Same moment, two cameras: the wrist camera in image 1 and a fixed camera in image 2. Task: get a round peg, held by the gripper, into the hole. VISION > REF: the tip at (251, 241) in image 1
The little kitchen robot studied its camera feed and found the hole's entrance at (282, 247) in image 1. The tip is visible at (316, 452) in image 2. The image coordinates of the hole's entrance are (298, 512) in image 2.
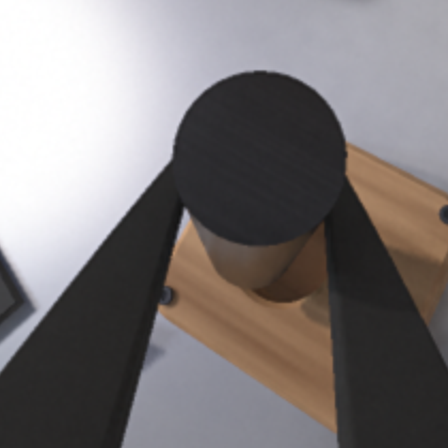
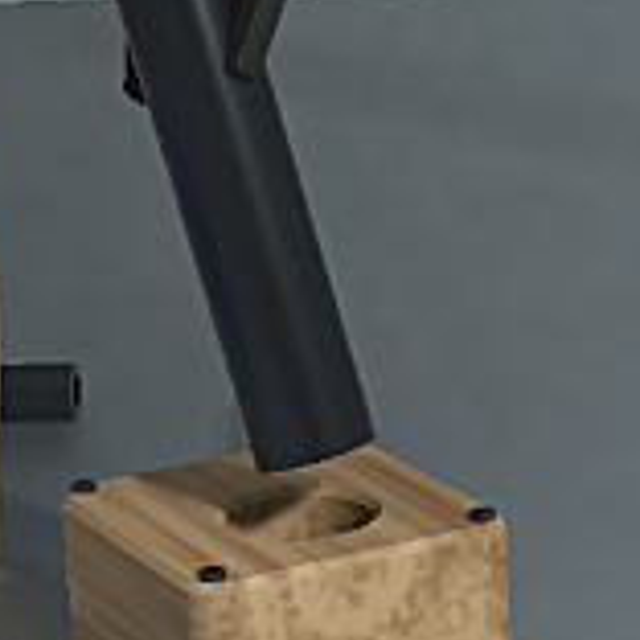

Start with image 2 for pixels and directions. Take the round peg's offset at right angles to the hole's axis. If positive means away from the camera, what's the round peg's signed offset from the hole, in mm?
-4 mm
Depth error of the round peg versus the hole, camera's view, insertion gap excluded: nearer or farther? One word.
nearer
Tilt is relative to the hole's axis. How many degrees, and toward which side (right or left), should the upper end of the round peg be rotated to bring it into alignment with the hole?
13° to the right
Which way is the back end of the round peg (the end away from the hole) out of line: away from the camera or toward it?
Away from the camera
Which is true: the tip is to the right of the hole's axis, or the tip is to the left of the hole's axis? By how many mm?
Right, 4 mm
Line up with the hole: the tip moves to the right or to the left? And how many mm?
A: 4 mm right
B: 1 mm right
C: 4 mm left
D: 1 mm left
C
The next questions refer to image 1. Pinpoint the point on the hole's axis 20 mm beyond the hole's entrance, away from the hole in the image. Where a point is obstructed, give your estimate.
(265, 240)
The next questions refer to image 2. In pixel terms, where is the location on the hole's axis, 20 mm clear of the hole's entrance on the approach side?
(292, 414)
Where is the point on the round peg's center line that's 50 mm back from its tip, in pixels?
(242, 204)
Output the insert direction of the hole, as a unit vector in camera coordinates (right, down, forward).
[0.06, 0.96, 0.28]
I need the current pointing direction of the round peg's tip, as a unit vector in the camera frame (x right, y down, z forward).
[0.29, 0.95, 0.13]
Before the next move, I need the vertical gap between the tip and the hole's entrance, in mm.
13 mm
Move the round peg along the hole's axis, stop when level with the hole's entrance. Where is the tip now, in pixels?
(320, 517)
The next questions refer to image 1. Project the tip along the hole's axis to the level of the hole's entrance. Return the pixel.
(263, 245)
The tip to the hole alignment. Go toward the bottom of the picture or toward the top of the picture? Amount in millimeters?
Down, 1 mm
